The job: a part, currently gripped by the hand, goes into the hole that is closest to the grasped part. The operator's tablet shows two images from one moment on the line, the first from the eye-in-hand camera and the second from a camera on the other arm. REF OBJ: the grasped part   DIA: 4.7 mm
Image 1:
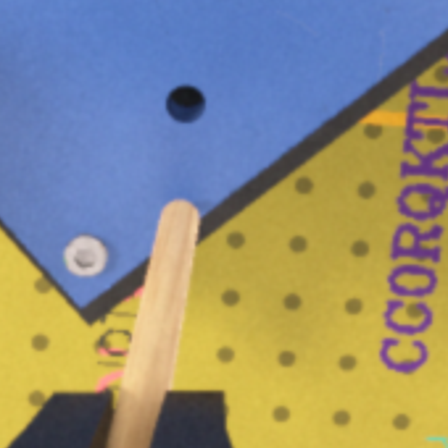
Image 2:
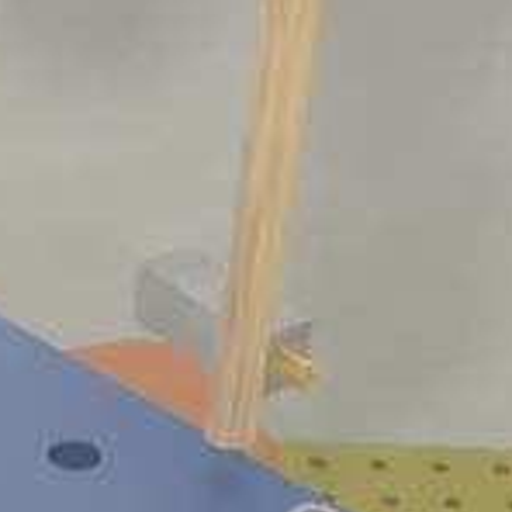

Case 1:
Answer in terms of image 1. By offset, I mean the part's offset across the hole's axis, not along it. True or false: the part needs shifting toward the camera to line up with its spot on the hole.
True
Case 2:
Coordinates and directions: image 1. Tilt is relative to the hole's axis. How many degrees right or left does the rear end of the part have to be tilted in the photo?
2.2° right.
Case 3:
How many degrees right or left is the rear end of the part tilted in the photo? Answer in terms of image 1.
2.2° left.
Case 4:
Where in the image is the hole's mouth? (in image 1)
(185, 104)
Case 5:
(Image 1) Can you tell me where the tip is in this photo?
(180, 218)
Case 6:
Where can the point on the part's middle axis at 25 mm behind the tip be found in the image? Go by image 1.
(163, 299)
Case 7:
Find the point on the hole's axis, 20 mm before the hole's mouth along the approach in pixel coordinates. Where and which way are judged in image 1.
(180, 153)
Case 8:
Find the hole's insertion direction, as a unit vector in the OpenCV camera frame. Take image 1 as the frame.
[-0.04, -0.23, 0.97]
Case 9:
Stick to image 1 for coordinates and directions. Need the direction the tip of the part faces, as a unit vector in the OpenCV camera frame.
[0.00, -0.23, 0.97]
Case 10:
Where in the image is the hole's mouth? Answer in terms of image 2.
(74, 455)
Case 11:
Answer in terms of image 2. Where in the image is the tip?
(229, 434)
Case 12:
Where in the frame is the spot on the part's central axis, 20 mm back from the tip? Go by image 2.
(256, 245)
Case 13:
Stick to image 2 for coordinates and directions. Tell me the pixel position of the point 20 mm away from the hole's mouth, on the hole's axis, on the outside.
(89, 263)
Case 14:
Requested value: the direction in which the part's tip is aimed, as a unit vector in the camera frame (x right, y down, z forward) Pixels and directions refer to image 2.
[-0.06, 0.82, 0.56]
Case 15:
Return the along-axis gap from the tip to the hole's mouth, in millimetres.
2.6
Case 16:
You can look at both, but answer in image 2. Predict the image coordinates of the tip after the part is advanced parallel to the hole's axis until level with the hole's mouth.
(225, 458)
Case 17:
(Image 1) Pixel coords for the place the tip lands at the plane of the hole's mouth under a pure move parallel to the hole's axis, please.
(180, 210)
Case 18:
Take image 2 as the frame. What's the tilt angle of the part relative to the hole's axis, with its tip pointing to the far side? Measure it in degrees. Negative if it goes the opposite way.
+2.2
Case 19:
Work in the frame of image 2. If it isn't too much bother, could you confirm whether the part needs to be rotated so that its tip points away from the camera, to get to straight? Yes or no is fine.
No
